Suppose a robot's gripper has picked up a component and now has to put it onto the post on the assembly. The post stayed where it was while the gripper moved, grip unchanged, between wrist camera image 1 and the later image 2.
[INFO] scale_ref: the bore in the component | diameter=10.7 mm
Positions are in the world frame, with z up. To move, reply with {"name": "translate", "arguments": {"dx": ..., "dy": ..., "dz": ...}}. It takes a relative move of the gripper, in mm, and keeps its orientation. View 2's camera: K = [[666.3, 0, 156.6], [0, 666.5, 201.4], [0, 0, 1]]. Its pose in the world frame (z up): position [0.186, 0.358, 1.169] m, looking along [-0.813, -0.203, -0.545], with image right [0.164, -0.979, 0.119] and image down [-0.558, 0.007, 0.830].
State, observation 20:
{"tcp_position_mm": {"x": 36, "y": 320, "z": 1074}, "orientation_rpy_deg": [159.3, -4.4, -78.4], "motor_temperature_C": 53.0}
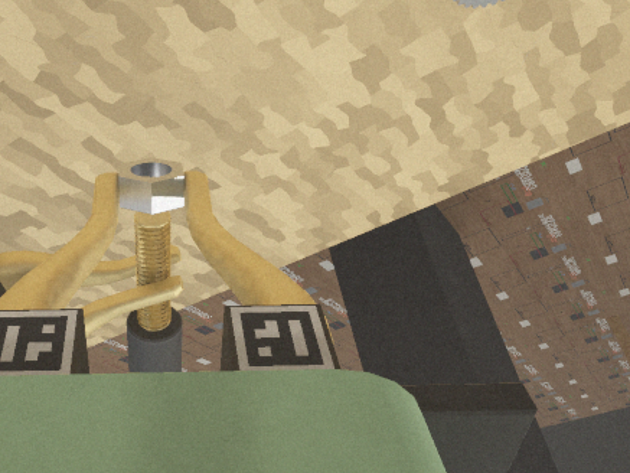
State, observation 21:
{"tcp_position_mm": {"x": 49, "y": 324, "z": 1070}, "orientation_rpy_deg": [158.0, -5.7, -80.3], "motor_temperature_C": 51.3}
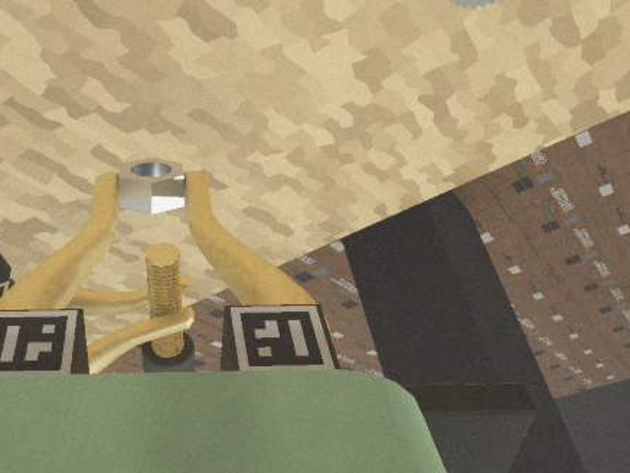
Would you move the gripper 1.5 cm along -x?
{"name": "translate", "arguments": {"dx": -15, "dy": 0, "dz": 0}}
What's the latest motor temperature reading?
51.3 C
